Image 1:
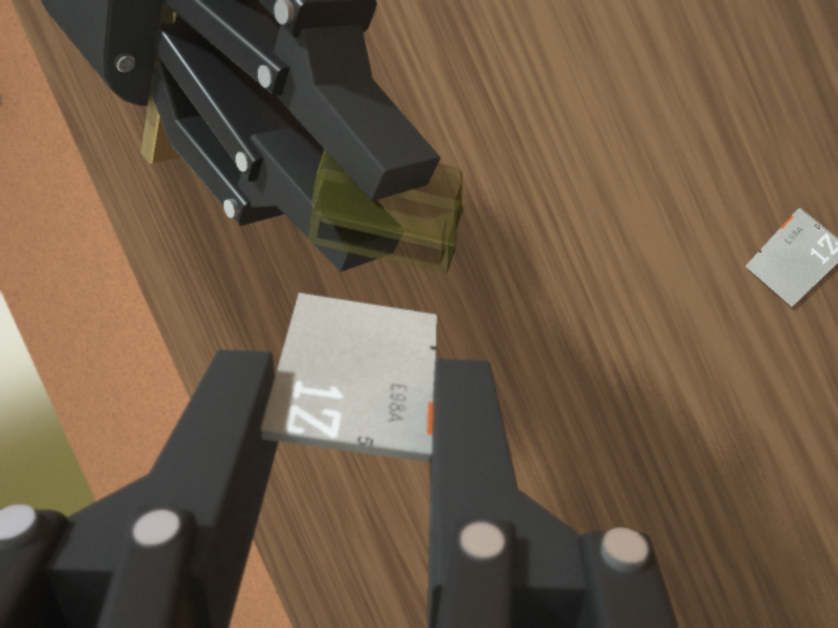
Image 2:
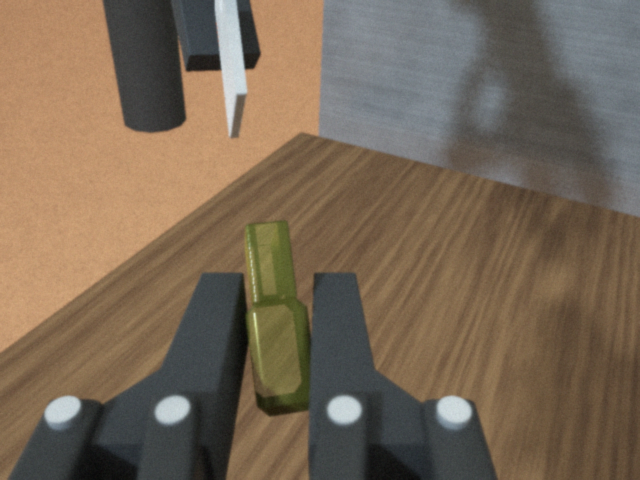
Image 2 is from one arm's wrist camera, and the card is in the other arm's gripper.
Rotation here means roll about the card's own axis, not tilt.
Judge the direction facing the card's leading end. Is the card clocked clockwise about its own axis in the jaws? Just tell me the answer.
no
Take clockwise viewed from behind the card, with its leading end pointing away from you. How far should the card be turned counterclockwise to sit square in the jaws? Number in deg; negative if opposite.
8
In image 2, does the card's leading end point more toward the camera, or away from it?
toward
